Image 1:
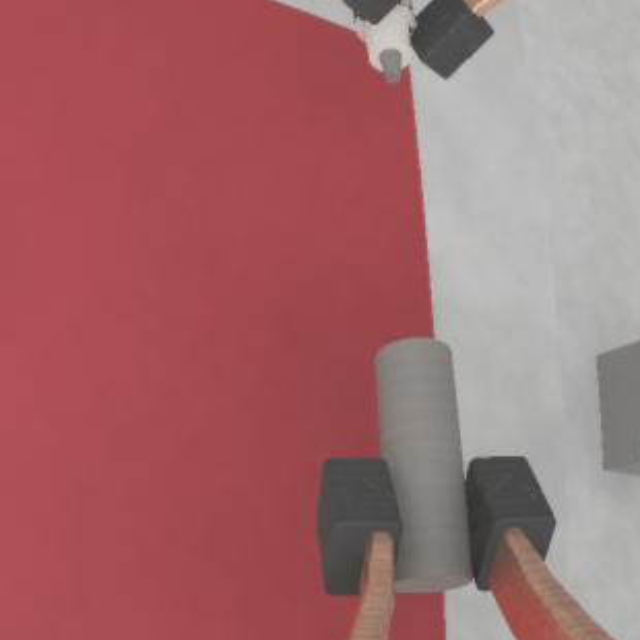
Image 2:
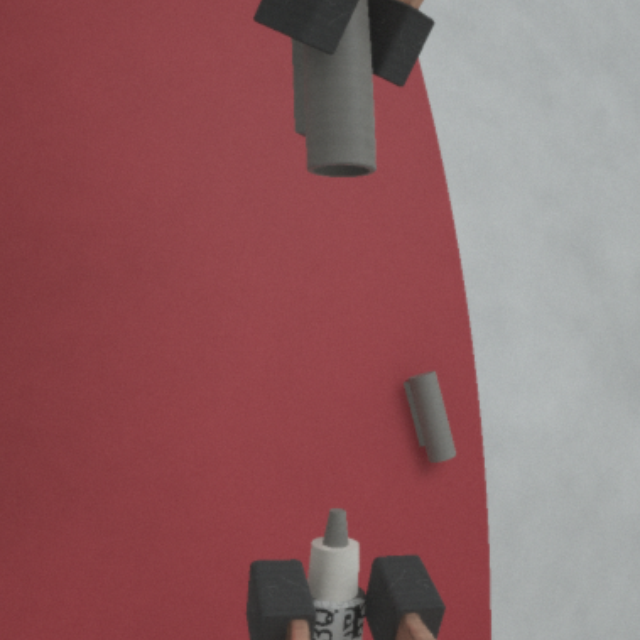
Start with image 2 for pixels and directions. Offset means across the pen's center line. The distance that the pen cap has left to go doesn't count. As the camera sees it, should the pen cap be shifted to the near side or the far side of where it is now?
the near side
